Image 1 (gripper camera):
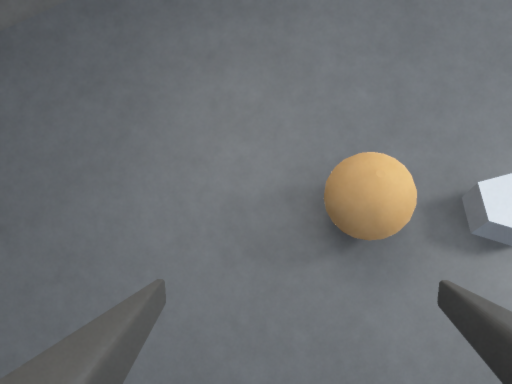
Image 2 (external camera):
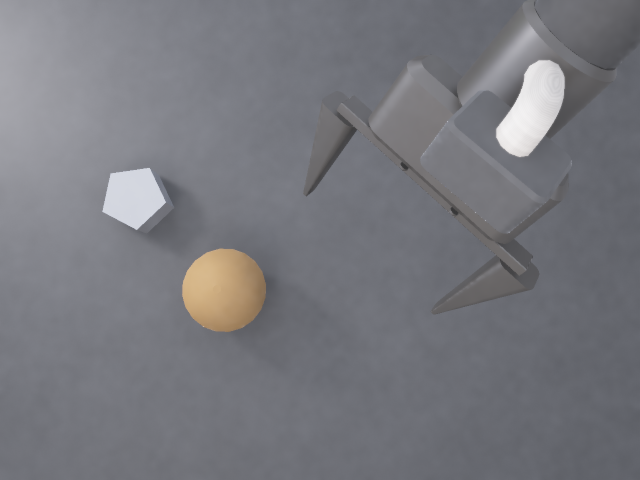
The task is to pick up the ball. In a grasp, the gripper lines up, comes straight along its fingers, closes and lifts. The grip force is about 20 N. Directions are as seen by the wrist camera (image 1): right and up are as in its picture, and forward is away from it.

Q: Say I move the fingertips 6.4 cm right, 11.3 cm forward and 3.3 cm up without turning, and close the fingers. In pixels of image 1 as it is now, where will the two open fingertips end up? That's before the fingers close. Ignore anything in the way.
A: (296, 198) and (442, 197)

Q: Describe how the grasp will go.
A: It's held firmly, and lifts cleanly.

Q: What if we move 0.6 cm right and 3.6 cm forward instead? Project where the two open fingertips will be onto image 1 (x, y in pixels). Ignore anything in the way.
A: (197, 269) and (409, 269)

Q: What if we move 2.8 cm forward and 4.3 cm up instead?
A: (181, 180) and (404, 178)
